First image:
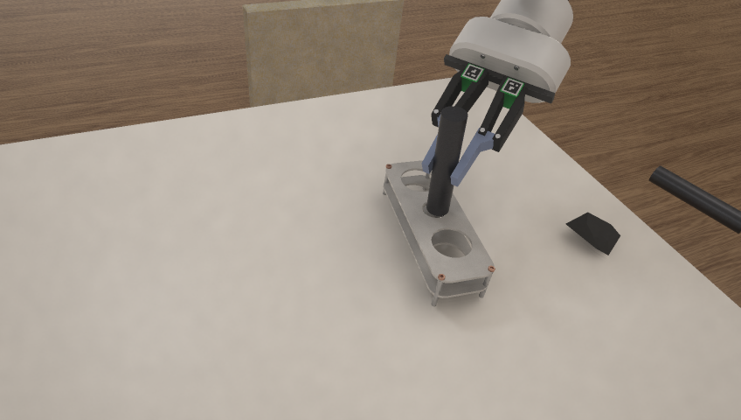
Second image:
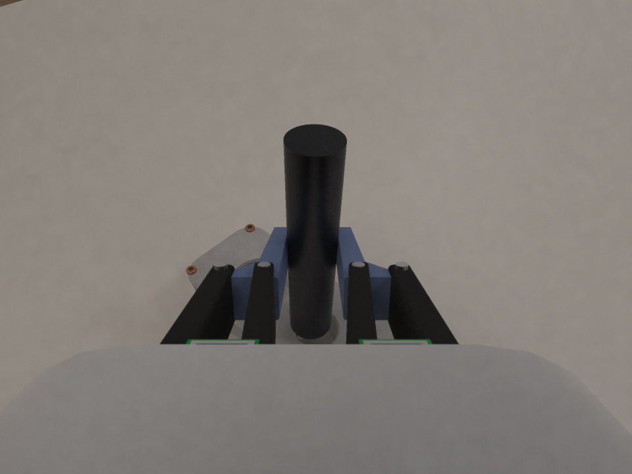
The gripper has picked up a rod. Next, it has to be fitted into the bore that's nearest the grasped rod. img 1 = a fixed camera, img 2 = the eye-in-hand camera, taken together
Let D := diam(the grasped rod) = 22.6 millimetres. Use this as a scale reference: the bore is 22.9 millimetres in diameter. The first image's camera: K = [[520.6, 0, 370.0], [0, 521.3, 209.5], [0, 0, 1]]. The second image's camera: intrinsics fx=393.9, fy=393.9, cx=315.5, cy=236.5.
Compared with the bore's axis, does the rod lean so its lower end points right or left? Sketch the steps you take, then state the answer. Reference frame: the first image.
Lower end at (437, 207)
50 mm back along its center line: (444, 169)
If it were straight, that would be at (447, 168)
The difference has a component of 2.4 px left
At about 1.09 px/mm, that's 2.4 / 1.09 = 2.2 mm
Its top leans asin(2.2 / 50) = 3° that way, so its lower end points right
Answer: right
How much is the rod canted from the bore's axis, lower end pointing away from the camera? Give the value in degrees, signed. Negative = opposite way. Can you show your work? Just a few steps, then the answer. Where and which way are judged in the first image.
If it were straight, the rod would be seen about 49° from end-on
It's seen about 46° from end-on
Its top leans 49 - 46 = 3° towards the camera, so its lower end points away from the camera
Answer: +3
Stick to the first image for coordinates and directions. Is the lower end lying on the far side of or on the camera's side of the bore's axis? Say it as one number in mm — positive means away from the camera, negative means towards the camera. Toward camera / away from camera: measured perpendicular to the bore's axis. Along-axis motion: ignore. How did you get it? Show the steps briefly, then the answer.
The first image: lower end at (437, 207), bore at (434, 209)
The second image: lower end at (310, 321), bore at (317, 328)
Let g be the gap along the axis, d the offset away from the first image's camera, and s the offset to the right in the first image
s ≈ 3.0 mm
In the first image it looks 1.9 mm out along the axis: 0.75 g + 0.66 d = 1.9
In the second image it looks 3.7 mm out along the axis: 0.49 g - 0.83 d - 0.27 s = 3.7
Solving: g = 4.8 mm, d = -2.6 mm
Answer: -2.6
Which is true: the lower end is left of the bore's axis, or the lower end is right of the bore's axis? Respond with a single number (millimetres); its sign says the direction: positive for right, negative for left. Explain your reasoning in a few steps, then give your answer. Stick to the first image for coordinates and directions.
Lower end at (437, 207), bore at (434, 209)
Gap along the axis ≈ 4.8 mm
Pushed straight in, it lands at (436, 211)
Its miss has a component of 3.0 px right
Scale that way ≈ 1.01 px/mm
Offset = 3.0 / 1.01 = 3.0 mm
Answer: +3.0
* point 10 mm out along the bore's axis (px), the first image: (436, 201)
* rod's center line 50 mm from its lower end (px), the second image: (312, 259)
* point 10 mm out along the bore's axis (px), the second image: (317, 318)
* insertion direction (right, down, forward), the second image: [0.00, 0.67, 0.74]
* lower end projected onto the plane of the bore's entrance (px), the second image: (310, 325)
